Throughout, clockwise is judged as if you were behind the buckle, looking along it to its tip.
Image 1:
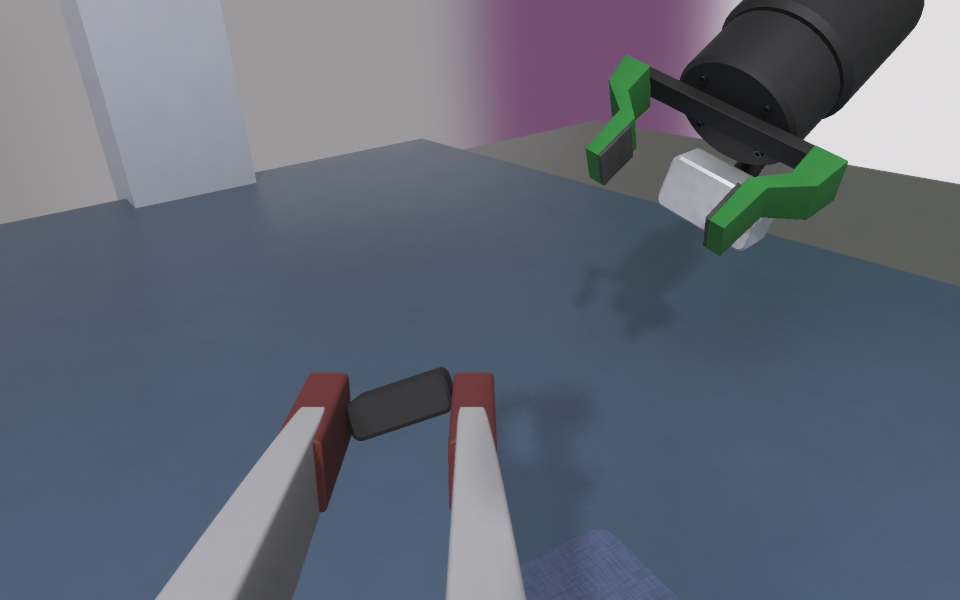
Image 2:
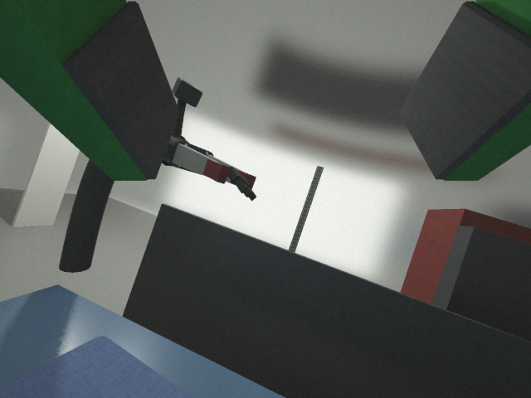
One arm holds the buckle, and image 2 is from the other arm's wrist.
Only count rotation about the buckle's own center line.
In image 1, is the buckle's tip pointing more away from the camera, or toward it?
away

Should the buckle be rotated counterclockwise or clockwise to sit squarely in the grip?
clockwise

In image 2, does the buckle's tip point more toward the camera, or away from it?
toward

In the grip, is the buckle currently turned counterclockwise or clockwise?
counterclockwise
